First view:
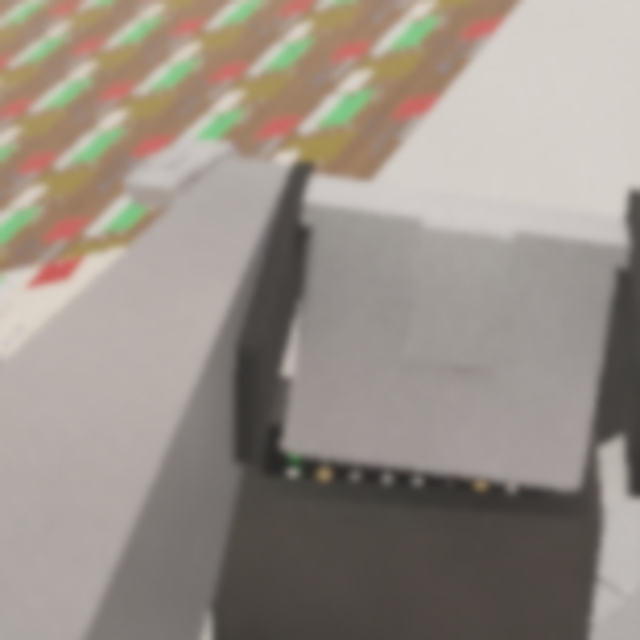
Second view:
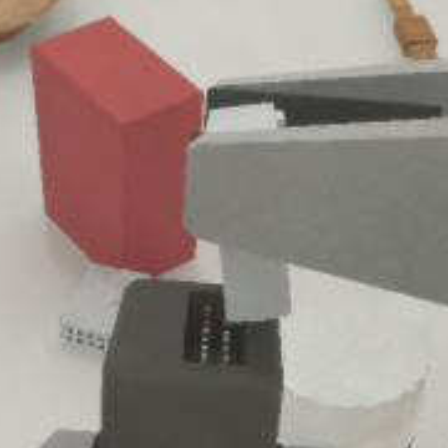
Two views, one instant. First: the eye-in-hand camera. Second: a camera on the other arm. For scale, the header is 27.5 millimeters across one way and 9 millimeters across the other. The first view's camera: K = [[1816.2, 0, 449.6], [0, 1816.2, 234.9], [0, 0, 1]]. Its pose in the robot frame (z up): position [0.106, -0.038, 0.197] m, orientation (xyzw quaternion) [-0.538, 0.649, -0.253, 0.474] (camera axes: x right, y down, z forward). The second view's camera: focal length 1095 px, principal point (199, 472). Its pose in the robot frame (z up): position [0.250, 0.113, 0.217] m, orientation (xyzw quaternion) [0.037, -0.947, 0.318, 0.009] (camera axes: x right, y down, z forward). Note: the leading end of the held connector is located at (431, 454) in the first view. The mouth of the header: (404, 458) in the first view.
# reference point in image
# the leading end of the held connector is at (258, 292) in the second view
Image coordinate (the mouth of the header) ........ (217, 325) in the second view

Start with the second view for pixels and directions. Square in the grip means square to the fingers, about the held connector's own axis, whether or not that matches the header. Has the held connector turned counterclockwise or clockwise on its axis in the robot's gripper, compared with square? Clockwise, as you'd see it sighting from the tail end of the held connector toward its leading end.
counterclockwise
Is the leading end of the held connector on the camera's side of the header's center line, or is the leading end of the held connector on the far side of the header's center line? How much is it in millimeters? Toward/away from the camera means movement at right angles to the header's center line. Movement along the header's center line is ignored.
far side, 3 mm
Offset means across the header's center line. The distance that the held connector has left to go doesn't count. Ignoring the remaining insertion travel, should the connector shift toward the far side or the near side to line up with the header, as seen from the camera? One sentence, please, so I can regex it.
It should shift toward the near side.
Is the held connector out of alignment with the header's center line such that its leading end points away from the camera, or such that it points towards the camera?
towards
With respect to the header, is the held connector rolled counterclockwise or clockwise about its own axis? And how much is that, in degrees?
0 deg
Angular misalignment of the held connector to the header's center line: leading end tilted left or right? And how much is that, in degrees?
right, 11 deg
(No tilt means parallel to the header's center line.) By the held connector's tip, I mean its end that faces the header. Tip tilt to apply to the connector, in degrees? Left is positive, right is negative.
+11°
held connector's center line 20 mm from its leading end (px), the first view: (462, 248)
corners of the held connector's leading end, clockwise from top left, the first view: (290, 417), (574, 454), (580, 492), (281, 453)
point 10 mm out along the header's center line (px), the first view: (409, 369)
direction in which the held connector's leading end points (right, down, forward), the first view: [-0.14, 0.95, 0.28]
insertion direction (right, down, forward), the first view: [-0.07, 0.89, 0.46]
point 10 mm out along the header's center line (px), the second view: (222, 256)
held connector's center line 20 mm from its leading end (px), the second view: (243, 146)
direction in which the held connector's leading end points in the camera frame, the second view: [0.12, 0.90, 0.41]
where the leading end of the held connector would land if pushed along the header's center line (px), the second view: (255, 321)
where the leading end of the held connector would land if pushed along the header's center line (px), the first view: (429, 493)
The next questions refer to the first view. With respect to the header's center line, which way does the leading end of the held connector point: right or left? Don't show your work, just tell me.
left
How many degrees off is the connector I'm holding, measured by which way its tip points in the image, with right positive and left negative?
-4°
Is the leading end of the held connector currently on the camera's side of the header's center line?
yes
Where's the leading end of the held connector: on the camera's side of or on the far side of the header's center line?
camera's side
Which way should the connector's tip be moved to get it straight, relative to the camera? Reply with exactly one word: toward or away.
away
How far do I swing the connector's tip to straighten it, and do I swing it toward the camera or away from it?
11°, away from the camera
